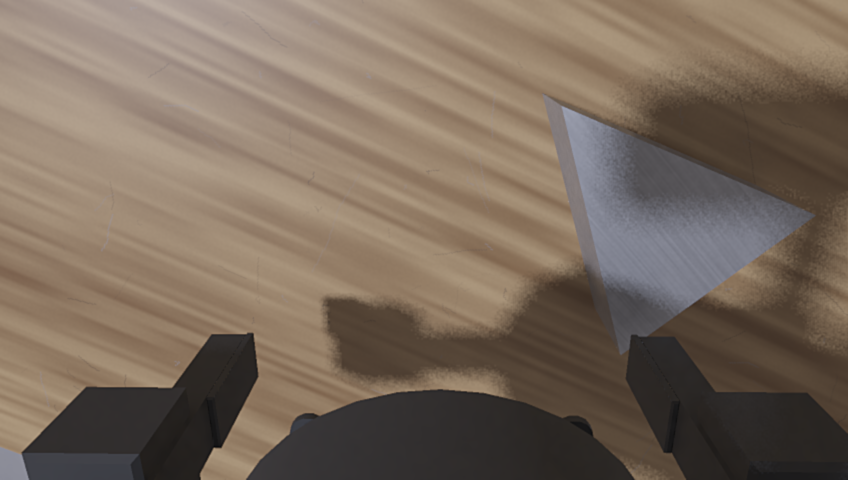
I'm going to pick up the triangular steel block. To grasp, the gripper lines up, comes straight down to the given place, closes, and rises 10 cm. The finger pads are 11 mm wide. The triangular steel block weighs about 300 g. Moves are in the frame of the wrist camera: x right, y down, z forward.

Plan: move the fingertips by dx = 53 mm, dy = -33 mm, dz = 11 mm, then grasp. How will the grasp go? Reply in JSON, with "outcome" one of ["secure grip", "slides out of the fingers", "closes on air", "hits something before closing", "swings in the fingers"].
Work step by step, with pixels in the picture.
Open fingertips: [485, 208] and [833, 208]
Their height above the table: 15 mm
Way in: clear.
The fingers overlap it by 11 mm from their tips.
Width at the pads: 51 mm
Once gripped, the pads press on it about 10° from head-on.
Weight: about 300 g
Center of mass: [647, 214], 8 mm horizontally from the middle of where it's gripped
The pads can hold that.
Answer: {"outcome": "secure grip"}

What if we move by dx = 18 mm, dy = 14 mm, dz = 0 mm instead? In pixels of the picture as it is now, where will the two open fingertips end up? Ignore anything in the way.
[335, 416] and [707, 420]

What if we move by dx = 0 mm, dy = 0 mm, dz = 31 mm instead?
[288, 332] and [589, 334]

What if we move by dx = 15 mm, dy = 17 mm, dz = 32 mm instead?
[343, 394] and [642, 396]

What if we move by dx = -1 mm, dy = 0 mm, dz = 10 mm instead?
[262, 346] and [607, 348]

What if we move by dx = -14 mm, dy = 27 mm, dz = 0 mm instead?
[193, 473] and [563, 478]
